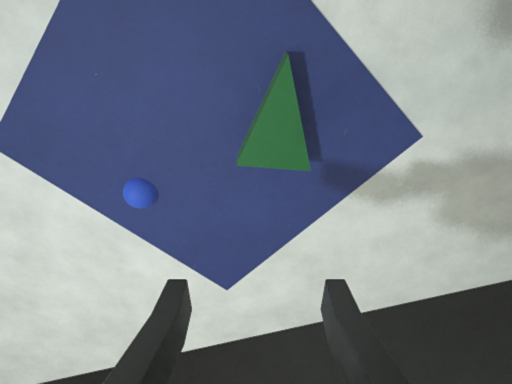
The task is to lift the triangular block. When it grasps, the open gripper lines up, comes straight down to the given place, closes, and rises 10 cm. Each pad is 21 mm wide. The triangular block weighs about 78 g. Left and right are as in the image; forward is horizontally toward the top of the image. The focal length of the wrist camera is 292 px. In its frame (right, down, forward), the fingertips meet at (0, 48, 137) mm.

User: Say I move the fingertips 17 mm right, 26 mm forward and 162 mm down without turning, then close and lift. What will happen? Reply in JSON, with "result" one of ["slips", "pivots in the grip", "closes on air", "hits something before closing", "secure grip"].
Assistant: {"result": "secure grip"}

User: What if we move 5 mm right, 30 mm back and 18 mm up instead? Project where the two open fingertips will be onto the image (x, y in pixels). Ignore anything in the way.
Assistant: (200, 371) and (333, 371)

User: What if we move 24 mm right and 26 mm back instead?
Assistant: (241, 330) and (362, 330)

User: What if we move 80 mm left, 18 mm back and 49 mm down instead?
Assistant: (82, 252) and (179, 252)

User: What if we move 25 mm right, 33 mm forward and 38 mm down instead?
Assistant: (245, 193) and (364, 193)

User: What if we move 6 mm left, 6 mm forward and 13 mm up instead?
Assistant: (166, 309) and (315, 309)

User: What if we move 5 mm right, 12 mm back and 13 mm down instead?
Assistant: (206, 291) and (324, 291)

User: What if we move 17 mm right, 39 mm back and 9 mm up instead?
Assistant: (229, 361) and (350, 361)
